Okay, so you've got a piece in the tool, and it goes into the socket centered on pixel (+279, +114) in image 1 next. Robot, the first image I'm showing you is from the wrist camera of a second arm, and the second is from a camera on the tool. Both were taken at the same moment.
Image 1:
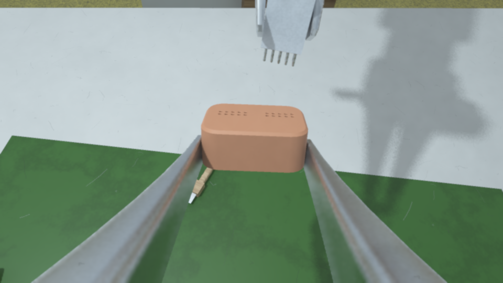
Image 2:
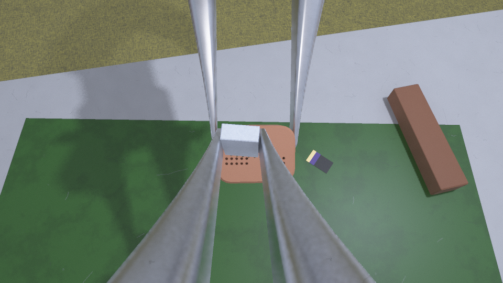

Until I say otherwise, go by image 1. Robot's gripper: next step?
Tilt the piece's back end 6.5° left and 23.1° farther from the camera, pivoting on its tip. Turn it 5.5° counterclockwise, as seen from its back end. Shift the piece 1.9 mm right and 7.0 mm farther from the camera. Then push it straight in.
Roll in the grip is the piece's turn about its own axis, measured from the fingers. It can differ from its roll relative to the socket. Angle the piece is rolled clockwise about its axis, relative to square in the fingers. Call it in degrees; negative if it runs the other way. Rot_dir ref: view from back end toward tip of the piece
5.7
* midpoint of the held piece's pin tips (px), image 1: (278, 60)
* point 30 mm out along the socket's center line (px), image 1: (285, 38)
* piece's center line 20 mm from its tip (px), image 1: (289, 7)
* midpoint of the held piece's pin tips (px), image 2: (243, 153)
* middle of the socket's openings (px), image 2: (236, 161)
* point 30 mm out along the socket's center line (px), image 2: (238, 171)
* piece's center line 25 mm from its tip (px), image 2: (239, 133)
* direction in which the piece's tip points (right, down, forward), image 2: [0.02, 0.33, 0.94]
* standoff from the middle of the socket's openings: 23.3 mm
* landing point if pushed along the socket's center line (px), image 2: (241, 147)
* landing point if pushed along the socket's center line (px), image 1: (274, 121)
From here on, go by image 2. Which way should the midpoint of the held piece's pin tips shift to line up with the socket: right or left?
left
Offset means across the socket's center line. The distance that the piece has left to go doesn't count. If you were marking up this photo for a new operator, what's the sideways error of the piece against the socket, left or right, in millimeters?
Right, 2.4 mm
